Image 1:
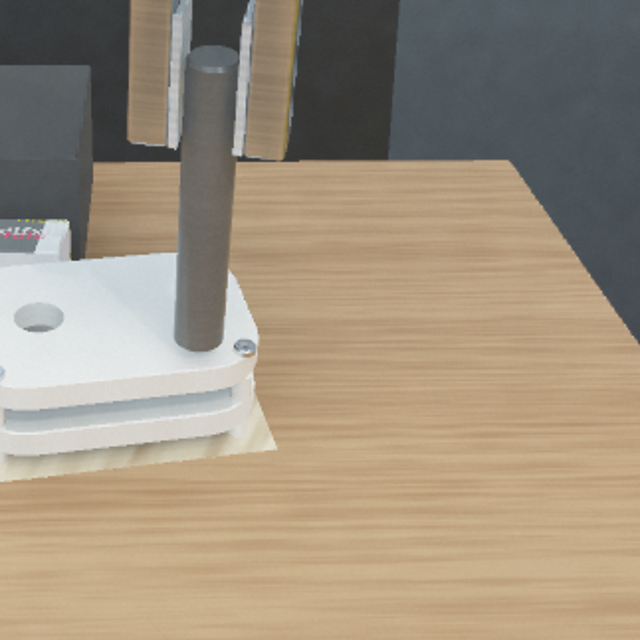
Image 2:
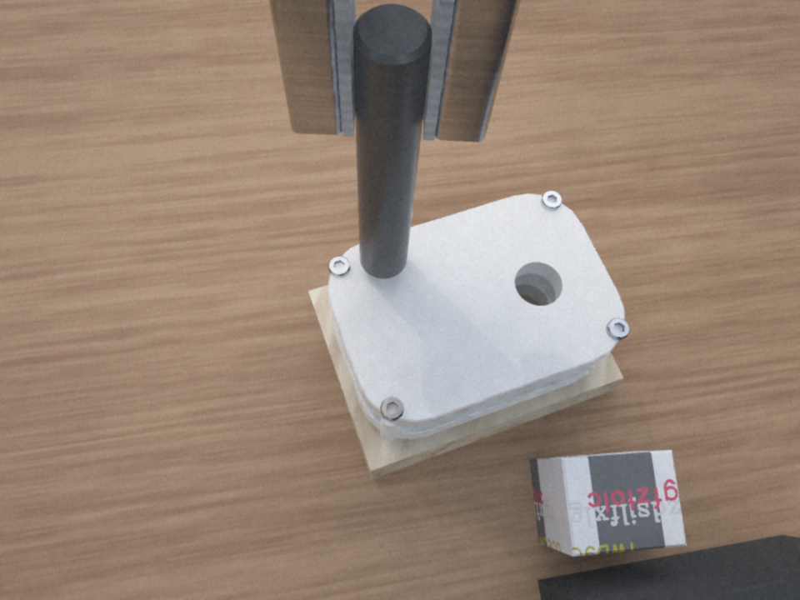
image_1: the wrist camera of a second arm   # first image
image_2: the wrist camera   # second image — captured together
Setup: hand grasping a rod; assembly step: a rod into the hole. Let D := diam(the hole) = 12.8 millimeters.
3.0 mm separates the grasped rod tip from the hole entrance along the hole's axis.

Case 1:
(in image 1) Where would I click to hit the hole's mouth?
(38, 317)
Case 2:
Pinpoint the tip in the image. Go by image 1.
(198, 339)
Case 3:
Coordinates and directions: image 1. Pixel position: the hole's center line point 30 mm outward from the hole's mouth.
(36, 217)
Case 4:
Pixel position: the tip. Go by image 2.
(383, 258)
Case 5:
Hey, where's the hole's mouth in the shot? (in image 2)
(538, 283)
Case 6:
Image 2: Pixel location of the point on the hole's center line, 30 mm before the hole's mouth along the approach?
(570, 228)
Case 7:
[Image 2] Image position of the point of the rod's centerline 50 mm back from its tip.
(388, 138)
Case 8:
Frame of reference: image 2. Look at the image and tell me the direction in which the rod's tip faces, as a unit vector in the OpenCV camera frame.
[-0.04, 0.39, 0.92]
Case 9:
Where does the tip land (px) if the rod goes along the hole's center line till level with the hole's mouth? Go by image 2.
(383, 263)
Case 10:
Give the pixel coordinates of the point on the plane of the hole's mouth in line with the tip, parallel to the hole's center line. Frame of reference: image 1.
(197, 348)
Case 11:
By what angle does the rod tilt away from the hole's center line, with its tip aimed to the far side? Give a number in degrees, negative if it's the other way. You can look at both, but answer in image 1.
1
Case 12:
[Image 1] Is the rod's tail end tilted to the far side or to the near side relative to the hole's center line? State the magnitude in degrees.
Near side, 1°
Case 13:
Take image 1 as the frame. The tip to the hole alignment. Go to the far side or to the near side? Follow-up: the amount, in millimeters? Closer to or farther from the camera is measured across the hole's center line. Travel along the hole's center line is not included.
Far side, 12.0 mm
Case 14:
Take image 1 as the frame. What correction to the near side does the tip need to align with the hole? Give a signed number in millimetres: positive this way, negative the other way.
-12.0
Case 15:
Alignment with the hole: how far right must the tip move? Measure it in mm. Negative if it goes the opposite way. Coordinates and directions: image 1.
-39.8
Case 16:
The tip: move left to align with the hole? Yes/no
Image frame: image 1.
Yes
